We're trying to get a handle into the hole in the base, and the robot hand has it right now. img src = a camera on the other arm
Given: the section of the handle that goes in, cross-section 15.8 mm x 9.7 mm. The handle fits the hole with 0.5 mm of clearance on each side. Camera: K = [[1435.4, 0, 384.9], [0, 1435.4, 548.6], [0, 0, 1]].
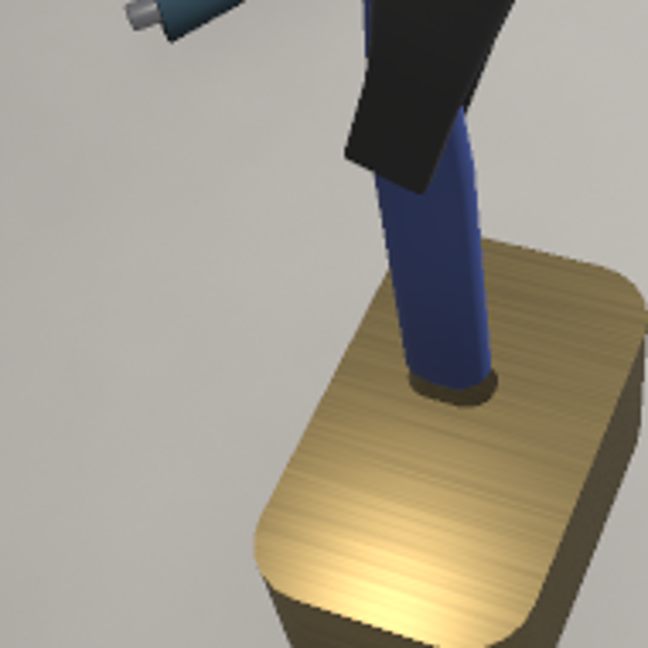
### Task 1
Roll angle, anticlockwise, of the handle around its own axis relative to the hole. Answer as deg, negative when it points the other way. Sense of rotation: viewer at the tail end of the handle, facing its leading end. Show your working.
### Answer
Across its leading end, its midline runs from x=425, y=367 to x=474, y=381
Matched to the hole, that would run from x=425, y=367 to x=474, y=381
So it's rolled about 0°
Answer: 0
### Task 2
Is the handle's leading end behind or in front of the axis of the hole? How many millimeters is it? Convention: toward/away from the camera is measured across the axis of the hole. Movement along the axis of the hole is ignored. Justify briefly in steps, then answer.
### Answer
Leading end at x=449, y=374, hole at x=452, y=378
Gap along the axis ≈ 1.2 mm
Pushed straight in, it lands at x=450, y=378
Its miss has a component of 0.9 px away from the viewer
Scale that way ≈ 4.5 px/mm
Offset = 0.9 / 4.5 = 0.2 mm
Answer: 0.2 mm behind
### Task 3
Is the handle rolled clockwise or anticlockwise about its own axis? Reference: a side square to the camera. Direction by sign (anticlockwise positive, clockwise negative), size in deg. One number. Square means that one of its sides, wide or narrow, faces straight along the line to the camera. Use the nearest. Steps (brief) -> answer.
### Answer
Across its leading end, its midline runs from x=425, y=367 to x=474, y=381
Square to the camera, that would run from x=424, y=377 to x=475, y=370
So it's rolled about 28° clockwise
Answer: -28
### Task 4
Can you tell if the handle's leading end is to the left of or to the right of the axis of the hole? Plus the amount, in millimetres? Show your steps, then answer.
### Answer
Leading end at x=449, y=374, hole at x=452, y=378
Gap along the axis ≈ 1.2 mm
Pushed straight in, it lands at x=450, y=378
Its miss has a component of 2.2 px to the left
Scale that way ≈ 5.53 px/mm
Offset = 2.2 / 5.53 = 0.4 mm
Answer: 0.4 mm left
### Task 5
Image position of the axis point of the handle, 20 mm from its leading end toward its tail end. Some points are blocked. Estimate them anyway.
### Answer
x=440, y=304
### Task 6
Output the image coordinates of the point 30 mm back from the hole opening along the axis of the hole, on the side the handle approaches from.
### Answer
x=439, y=271
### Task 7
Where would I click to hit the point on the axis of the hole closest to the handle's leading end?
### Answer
x=452, y=375
